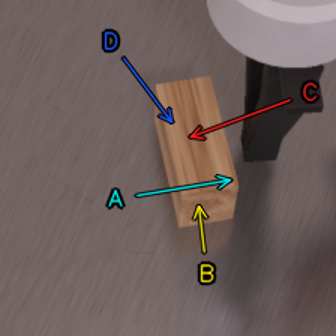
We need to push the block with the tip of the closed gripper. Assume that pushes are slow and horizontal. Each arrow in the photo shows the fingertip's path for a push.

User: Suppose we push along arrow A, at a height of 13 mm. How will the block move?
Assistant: It slides, and turns counterclockwise by about 55° (seen from above).
